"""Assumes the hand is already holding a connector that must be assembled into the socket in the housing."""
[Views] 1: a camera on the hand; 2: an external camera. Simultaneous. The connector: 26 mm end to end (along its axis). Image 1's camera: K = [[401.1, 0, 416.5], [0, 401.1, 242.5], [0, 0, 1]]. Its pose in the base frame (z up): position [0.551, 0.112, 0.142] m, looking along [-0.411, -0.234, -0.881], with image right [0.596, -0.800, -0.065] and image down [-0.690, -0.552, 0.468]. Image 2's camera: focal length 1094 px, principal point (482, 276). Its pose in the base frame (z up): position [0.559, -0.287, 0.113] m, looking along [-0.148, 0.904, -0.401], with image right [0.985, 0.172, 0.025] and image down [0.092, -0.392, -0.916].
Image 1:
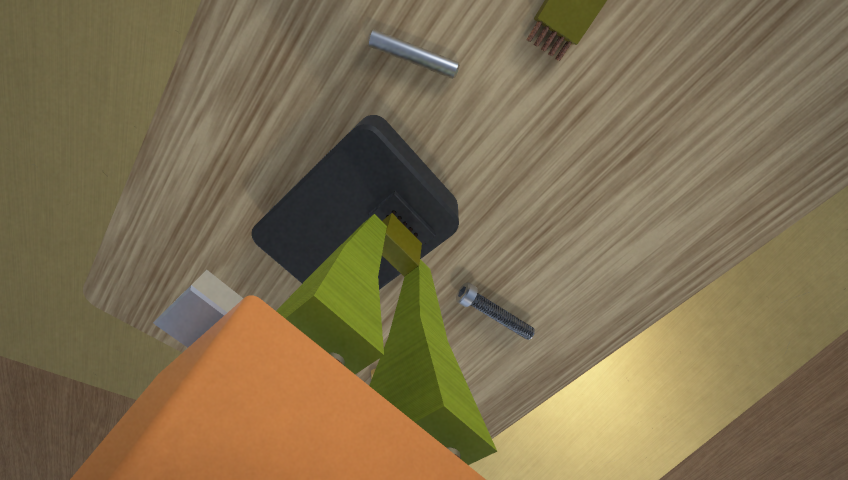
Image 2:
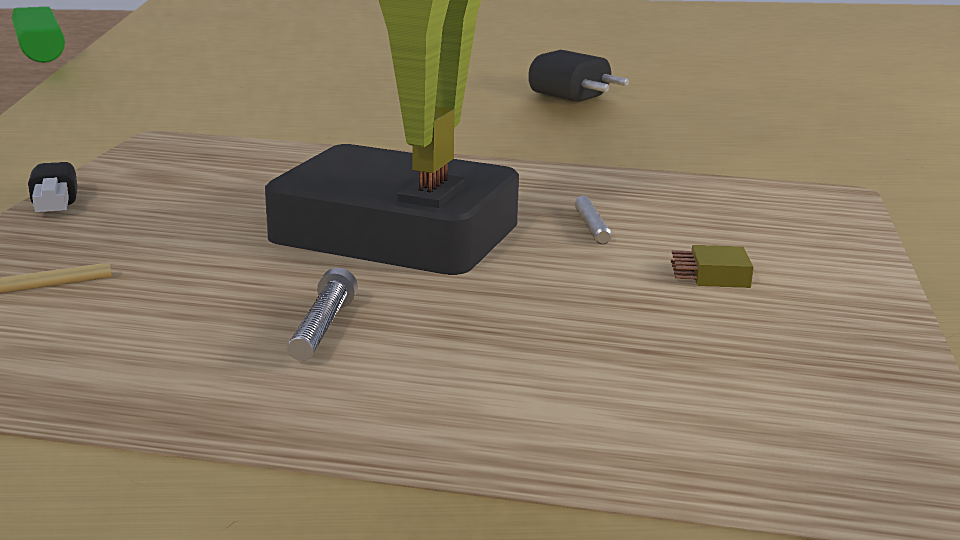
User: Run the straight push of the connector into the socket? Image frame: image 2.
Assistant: Yes. It's lined up and straight, so push it straight in.
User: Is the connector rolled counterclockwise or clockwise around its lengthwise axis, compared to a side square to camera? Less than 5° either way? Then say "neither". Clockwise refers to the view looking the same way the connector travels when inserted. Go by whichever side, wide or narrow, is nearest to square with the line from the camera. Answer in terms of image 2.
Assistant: Clockwise
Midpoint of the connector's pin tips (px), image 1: (402, 226)
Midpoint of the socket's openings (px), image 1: (401, 226)
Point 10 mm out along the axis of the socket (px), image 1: (399, 236)
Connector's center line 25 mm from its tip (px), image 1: (395, 254)
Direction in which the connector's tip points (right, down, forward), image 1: [0.07, -0.47, 0.88]
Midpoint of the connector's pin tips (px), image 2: (433, 184)
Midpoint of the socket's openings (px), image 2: (433, 184)
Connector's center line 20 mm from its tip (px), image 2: (433, 130)
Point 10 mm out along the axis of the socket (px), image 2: (433, 158)
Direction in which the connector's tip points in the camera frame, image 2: [-0.02, 0.92, 0.40]
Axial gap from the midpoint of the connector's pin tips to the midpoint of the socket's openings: 0.2 mm
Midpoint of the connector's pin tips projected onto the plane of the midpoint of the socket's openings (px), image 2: (433, 184)
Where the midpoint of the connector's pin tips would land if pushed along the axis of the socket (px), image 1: (402, 225)
